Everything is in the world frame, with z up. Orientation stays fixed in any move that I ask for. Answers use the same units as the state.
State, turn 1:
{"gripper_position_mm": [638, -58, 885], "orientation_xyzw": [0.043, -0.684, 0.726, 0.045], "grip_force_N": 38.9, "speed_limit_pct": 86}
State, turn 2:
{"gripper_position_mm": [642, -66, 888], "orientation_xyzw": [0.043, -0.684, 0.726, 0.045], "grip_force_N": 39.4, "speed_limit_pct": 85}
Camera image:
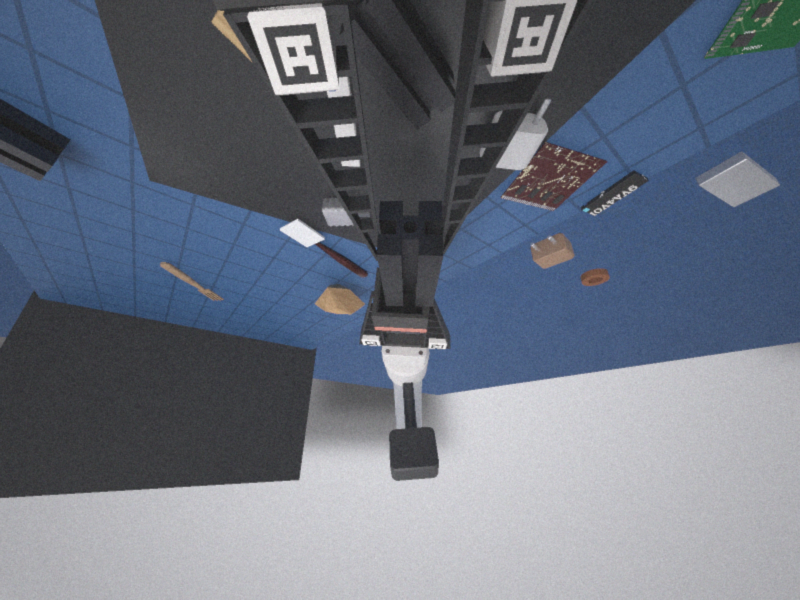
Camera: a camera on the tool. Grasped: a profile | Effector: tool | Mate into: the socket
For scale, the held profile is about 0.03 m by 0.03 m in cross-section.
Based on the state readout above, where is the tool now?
[642, -66, 888]
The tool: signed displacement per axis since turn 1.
[4, -8, 3]
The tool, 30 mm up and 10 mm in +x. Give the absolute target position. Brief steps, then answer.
Now at [642, -66, 888]
Move by [10, 0, 30]
x: 642 + 10 = 652
y: -66 + 0 = -66
z: 888 + 30 = 918
Answer: [652, -66, 918]
